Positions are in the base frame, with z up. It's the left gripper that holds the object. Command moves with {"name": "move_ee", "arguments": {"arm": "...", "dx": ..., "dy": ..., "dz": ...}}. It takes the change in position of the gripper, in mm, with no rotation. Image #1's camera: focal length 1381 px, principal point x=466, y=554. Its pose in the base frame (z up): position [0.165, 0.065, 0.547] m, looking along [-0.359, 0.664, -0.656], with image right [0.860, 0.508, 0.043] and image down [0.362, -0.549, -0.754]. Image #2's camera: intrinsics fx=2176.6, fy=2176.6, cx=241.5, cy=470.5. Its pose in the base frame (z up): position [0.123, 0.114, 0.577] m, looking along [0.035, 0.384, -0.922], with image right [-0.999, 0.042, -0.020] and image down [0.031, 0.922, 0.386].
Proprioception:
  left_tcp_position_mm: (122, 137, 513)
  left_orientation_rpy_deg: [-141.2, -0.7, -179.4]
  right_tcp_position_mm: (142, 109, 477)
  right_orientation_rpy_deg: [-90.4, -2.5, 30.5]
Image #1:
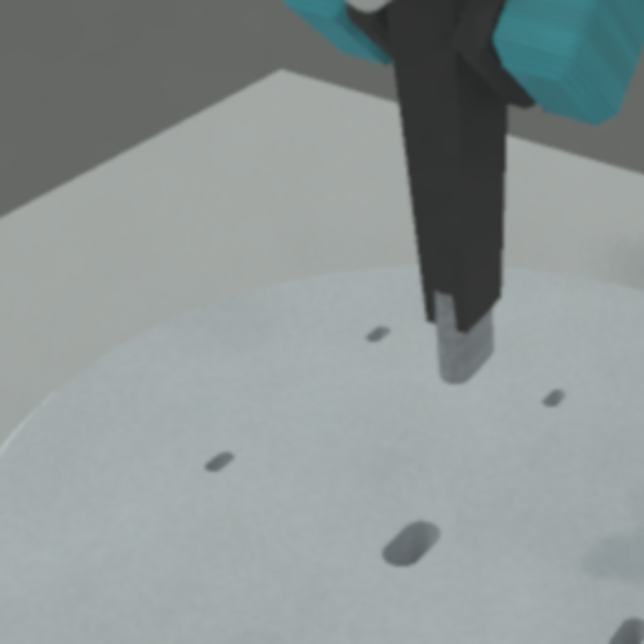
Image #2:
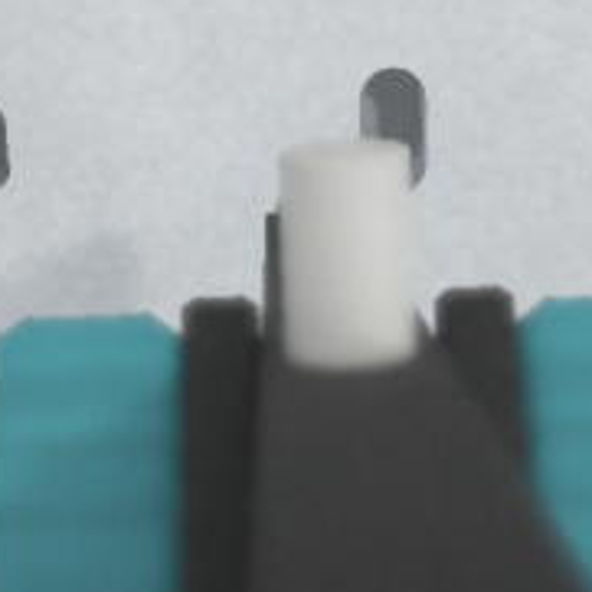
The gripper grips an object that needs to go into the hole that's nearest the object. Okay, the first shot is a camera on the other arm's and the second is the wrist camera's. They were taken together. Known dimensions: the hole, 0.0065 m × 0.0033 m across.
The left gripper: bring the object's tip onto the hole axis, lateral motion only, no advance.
{"name": "move_ee", "arguments": {"arm": "left", "dx": -4, "dy": 0, "dz": 0}}
